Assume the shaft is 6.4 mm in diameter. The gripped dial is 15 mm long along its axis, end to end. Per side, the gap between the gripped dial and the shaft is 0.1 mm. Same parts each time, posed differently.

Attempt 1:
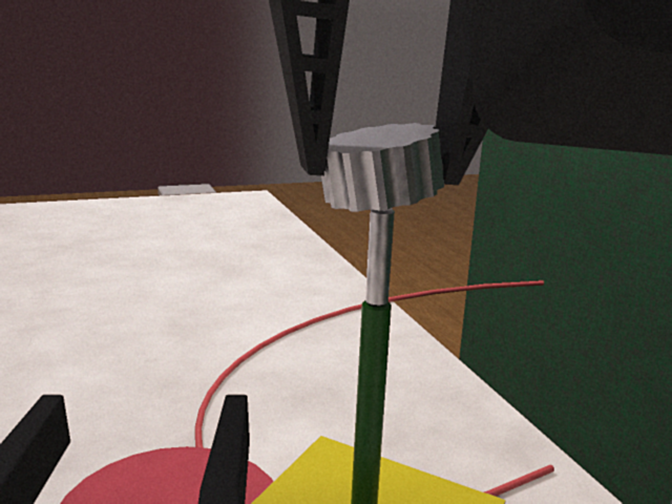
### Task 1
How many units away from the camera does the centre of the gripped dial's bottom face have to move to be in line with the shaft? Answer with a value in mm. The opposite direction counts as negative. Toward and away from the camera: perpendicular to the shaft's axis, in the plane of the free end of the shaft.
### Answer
1.3
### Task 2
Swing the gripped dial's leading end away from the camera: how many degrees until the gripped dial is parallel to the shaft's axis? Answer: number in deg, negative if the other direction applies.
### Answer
-2.6

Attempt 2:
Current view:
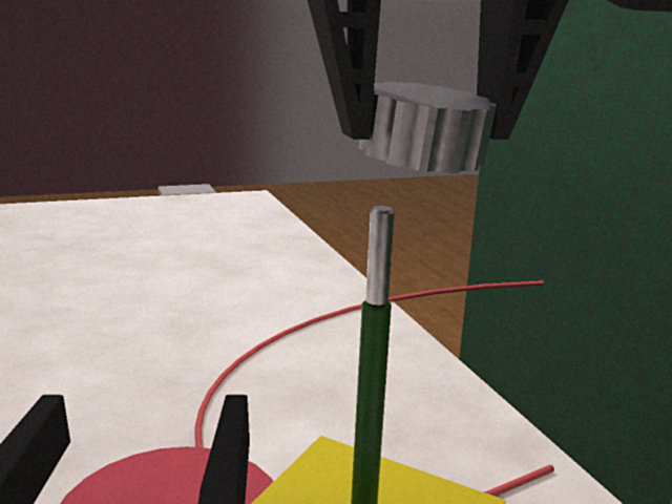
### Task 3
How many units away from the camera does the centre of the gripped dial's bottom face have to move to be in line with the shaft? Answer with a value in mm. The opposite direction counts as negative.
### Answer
7.1
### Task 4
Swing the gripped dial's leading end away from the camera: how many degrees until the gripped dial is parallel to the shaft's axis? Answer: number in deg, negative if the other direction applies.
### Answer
-4.1

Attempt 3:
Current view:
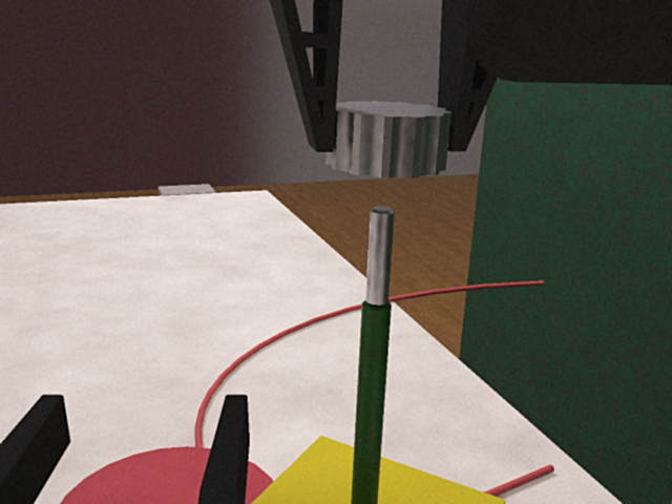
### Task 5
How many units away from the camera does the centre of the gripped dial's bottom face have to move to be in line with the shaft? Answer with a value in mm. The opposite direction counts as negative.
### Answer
0.0
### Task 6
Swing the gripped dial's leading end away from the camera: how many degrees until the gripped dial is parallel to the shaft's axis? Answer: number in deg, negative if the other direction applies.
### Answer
0.0

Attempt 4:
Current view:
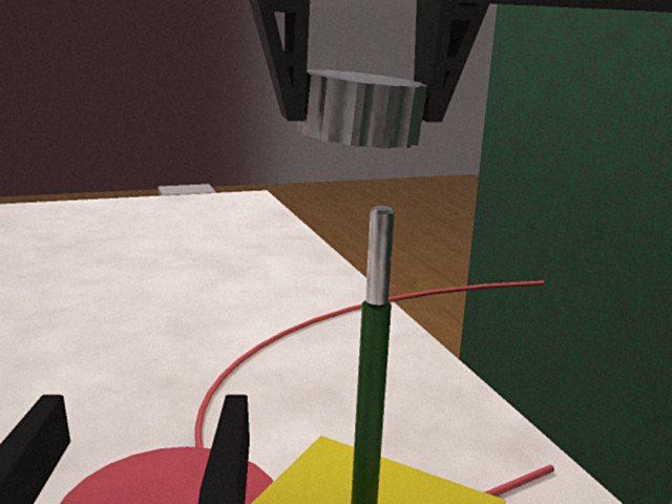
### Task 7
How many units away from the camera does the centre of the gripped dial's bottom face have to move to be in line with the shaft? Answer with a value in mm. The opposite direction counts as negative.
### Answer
1.7
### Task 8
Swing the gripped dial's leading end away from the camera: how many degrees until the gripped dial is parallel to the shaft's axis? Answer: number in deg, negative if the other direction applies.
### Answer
0.4

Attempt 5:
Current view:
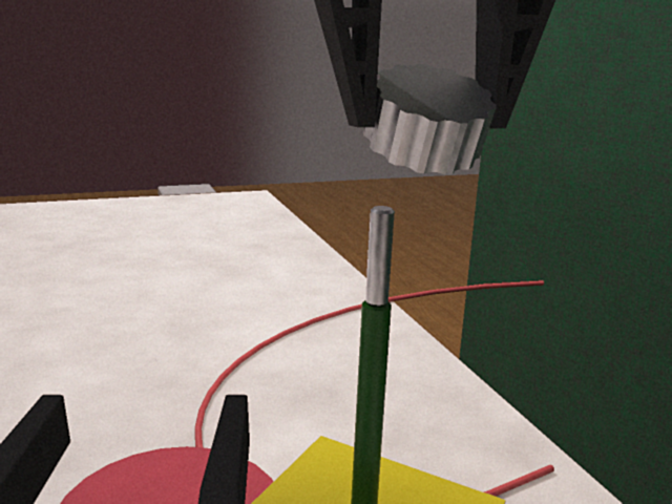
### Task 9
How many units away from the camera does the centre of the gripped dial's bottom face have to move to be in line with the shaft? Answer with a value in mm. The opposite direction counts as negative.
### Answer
-5.6
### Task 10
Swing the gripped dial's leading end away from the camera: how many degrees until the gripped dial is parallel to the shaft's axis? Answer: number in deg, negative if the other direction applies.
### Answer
-20.3

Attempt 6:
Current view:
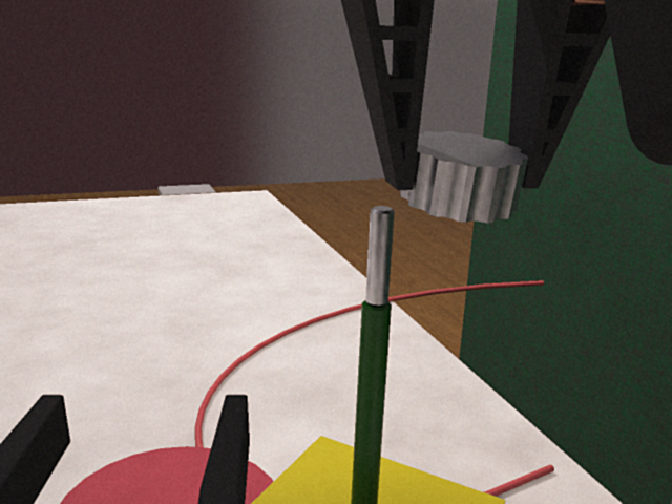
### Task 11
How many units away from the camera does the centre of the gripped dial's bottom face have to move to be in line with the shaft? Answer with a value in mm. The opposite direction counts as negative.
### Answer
-6.4
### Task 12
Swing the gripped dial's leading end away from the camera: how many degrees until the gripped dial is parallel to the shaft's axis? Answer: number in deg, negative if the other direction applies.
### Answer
-6.1

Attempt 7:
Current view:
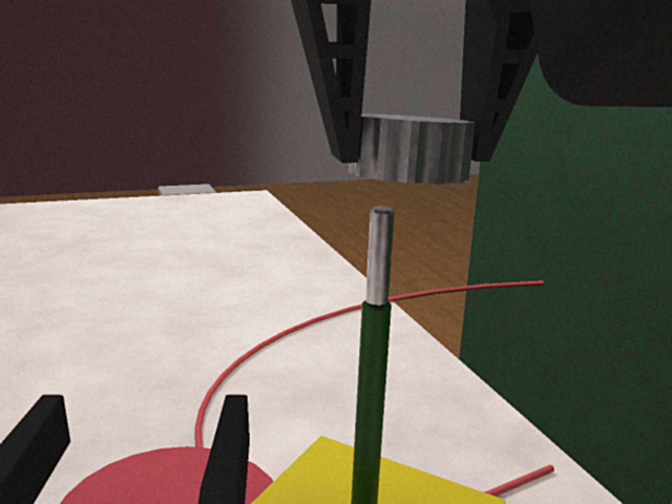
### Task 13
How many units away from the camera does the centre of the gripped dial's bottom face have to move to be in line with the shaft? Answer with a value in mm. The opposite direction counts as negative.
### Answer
1.3
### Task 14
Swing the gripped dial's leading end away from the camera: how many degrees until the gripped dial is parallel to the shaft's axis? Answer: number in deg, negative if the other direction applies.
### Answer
5.4

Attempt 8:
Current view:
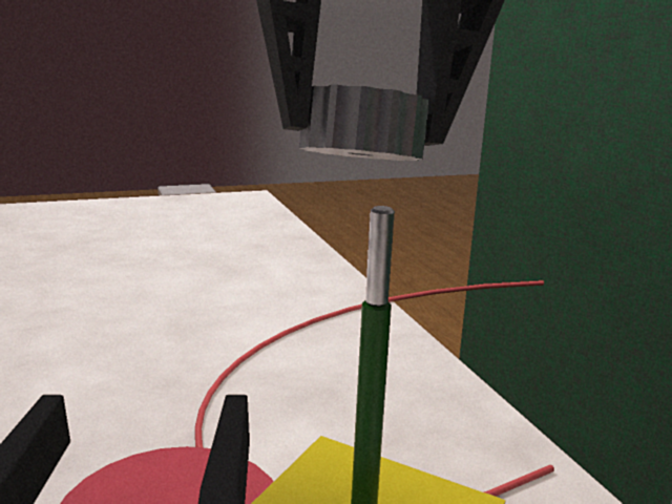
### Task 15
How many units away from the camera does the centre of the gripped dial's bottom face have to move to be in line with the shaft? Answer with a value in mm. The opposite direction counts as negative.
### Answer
5.0
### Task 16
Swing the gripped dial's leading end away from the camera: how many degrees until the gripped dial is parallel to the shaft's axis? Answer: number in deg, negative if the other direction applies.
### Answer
14.0
